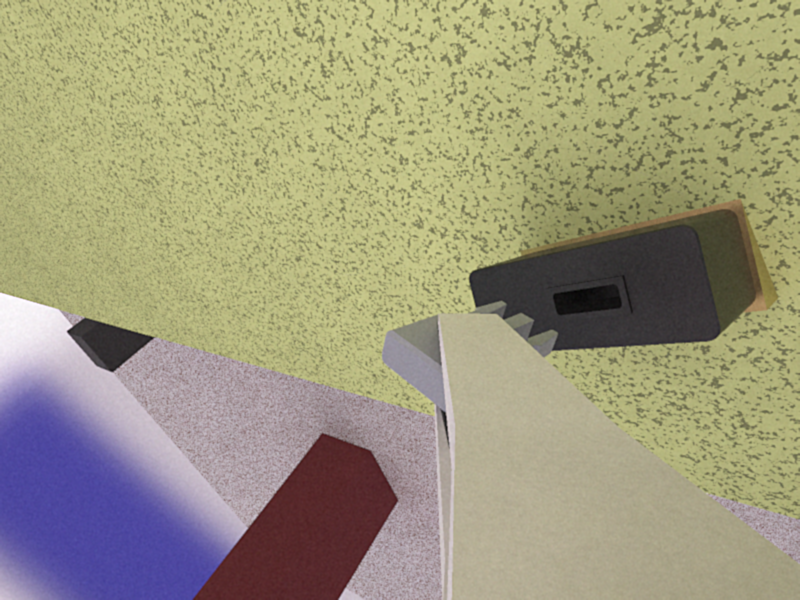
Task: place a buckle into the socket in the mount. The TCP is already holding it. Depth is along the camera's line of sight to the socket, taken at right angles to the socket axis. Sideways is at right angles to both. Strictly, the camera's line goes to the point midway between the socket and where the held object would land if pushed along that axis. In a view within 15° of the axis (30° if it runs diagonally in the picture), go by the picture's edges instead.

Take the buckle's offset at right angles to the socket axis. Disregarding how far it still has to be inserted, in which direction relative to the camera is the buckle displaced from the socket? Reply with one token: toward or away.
away

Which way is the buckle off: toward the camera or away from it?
Away from the camera, 3 mm.

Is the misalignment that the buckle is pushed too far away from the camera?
Yes

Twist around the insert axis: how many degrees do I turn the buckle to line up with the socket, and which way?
35°, counterclockwise

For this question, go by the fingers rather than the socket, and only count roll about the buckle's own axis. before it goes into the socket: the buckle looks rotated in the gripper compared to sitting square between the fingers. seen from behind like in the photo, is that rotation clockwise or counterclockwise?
clockwise

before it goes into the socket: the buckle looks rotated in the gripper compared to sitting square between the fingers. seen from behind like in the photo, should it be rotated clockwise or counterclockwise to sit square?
counterclockwise
